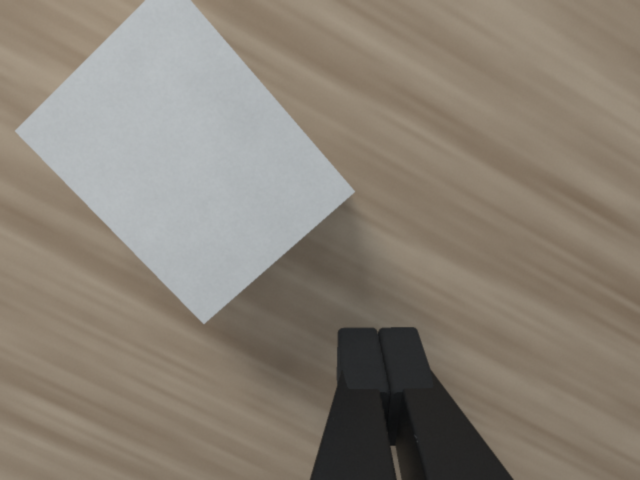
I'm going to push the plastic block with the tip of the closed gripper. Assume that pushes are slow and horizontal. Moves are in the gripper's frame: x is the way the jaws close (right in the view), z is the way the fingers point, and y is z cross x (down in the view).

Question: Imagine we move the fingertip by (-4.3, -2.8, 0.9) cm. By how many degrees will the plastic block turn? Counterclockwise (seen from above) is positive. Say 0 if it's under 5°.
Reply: -30

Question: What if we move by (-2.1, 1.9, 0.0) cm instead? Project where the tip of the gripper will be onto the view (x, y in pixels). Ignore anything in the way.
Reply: (298, 405)
